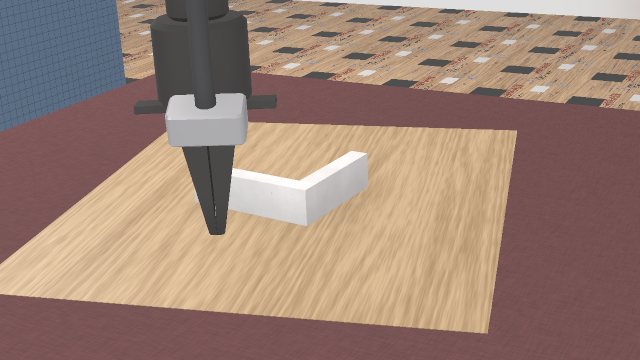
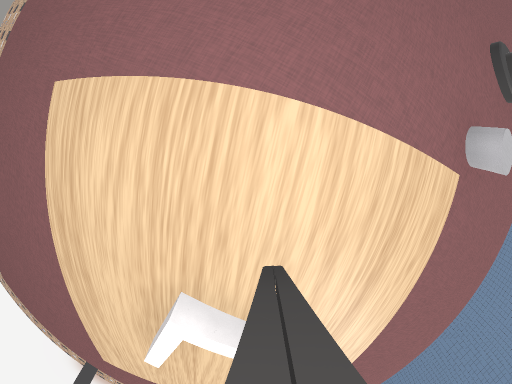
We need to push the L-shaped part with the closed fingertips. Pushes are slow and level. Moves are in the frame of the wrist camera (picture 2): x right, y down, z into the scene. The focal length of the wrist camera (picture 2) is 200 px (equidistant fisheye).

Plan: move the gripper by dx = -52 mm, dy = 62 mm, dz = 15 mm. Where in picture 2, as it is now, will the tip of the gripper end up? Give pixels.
(205, 327)

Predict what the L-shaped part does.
It slides, and turns counterclockwise by about 15° (seen from above).
